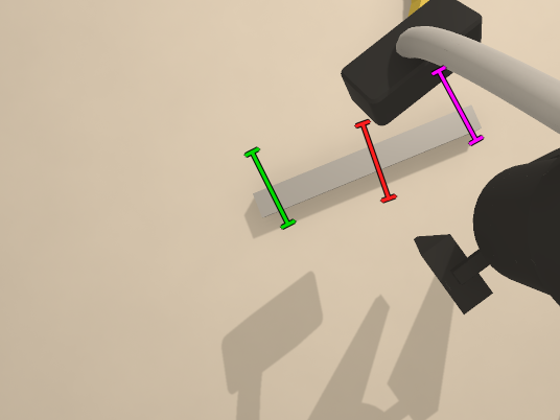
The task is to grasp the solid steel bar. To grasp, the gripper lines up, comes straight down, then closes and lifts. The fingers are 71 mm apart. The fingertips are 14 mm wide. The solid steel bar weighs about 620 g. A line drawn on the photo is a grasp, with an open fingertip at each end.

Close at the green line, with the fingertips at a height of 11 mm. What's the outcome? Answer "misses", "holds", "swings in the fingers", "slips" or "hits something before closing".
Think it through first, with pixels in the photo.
Open fingertips: (252, 152) and (288, 224)
Way in: clear.
The fingers overlap it by 6 mm from their tips.
Width at the pads: 24 mm
Once gripped, the pads press on it about 10° from head-on.
Weight: about 620 g
Center of mass: (366, 161), 87 mm horizontally from the middle of where it's gripped
That's more twist than the pads can resist.
Answer: swings in the fingers
